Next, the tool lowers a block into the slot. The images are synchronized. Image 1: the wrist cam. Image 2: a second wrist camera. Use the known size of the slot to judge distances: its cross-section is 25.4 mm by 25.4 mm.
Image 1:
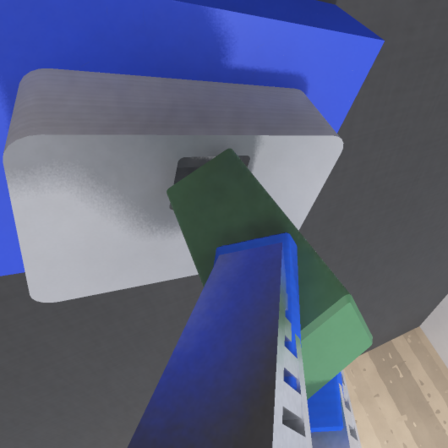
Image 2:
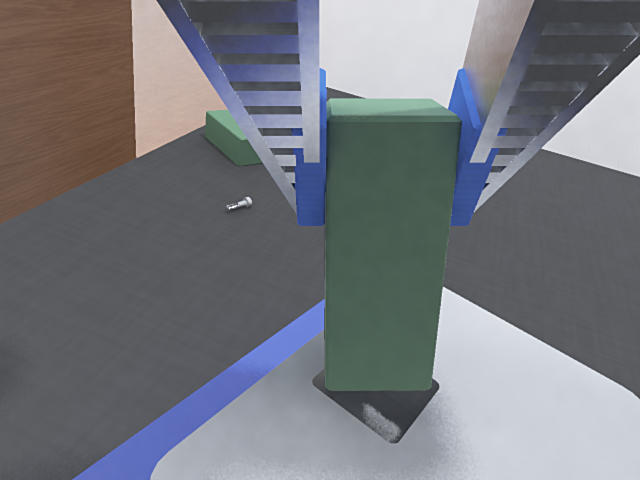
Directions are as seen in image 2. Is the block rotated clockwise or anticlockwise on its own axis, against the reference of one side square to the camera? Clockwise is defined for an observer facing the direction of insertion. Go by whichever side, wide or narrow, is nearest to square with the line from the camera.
anticlockwise
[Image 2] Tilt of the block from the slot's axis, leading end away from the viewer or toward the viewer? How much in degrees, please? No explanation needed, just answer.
toward, 5°
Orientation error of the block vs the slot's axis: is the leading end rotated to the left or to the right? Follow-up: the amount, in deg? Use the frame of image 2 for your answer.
right, 13°
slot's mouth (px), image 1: (209, 183)
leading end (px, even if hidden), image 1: (215, 191)
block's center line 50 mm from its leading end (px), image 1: (288, 312)
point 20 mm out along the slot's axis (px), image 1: (225, 228)
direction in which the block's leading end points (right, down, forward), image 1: [-0.46, -0.44, 0.77]
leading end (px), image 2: (373, 359)
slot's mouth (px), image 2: (377, 383)
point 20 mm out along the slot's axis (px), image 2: (397, 326)
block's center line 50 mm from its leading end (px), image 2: (383, 164)
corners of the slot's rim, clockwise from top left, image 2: (308, 382), (363, 333), (442, 384), (394, 447)
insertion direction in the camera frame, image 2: [-0.18, 0.83, 0.54]
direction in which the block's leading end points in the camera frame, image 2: [0.00, 0.92, 0.40]
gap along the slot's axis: 7 mm
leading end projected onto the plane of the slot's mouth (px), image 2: (367, 377)
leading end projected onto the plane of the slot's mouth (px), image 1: (210, 177)
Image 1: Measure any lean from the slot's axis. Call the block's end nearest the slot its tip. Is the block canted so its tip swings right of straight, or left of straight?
Left
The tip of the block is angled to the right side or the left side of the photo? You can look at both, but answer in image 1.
It is angled to the left side.
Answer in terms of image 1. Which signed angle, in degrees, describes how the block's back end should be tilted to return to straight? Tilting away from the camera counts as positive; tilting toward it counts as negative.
+12°
